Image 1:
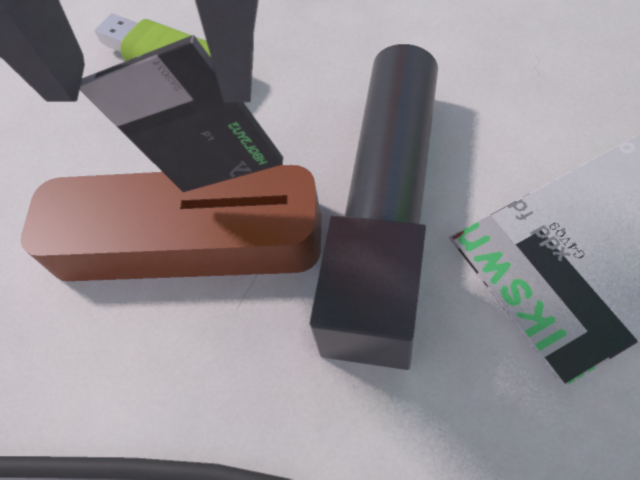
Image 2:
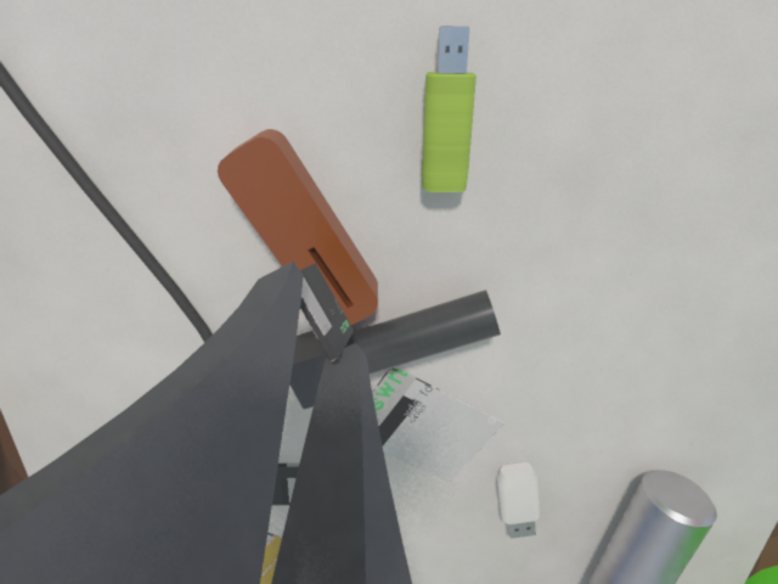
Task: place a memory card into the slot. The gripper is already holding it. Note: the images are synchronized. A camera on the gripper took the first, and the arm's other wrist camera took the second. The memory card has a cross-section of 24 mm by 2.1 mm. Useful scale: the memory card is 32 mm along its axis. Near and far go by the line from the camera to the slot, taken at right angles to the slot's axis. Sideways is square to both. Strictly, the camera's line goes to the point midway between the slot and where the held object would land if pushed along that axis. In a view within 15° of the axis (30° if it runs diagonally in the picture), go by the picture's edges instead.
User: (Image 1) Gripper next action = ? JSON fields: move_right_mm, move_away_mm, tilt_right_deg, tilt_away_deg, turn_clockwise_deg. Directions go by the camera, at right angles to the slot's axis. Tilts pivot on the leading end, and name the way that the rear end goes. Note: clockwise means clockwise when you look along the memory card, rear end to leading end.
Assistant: {"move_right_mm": -1.9, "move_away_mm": 0.9, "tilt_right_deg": 15, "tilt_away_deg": -12, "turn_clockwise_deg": 0}
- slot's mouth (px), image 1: (233, 202)
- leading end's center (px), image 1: (232, 175)
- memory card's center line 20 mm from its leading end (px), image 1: (175, 110)
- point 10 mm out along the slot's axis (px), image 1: (222, 176)
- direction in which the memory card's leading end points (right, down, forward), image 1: [0.41, 0.52, 0.75]
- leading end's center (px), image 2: (332, 298)
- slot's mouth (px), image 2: (331, 278)
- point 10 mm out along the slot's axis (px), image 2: (328, 292)
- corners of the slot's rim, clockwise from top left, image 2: (307, 250), (314, 246), (353, 305), (347, 308)
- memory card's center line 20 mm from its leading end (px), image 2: (319, 310)
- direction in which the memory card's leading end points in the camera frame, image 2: [0.06, -0.15, 0.99]
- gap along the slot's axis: 10.3 mm
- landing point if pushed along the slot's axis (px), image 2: (334, 283)
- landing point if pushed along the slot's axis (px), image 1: (242, 202)
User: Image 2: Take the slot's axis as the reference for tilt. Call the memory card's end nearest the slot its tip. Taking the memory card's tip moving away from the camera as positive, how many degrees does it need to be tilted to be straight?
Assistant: -18°
